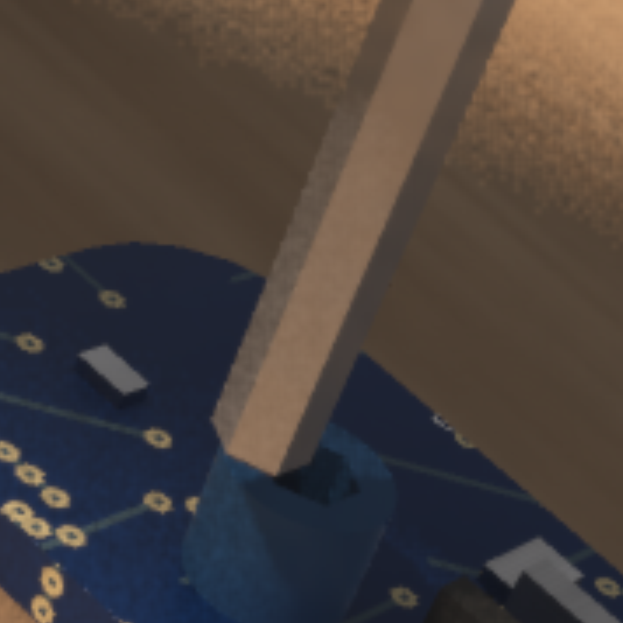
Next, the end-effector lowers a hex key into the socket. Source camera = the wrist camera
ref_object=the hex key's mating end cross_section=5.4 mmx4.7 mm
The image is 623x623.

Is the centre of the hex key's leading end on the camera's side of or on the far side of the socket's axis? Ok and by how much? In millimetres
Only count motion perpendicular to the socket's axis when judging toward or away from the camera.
5.3 mm to the camera's side

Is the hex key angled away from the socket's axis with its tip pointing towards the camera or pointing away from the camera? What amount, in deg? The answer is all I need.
2° towards
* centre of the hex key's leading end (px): (258, 446)
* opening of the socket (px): (310, 469)
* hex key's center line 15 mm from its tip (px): (369, 184)
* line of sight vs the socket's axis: 56°
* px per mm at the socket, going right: 18.8
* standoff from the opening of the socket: 3.6 mm
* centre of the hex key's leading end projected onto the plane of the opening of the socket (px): (236, 501)
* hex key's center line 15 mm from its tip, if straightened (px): (361, 187)
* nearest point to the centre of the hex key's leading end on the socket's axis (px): (333, 416)
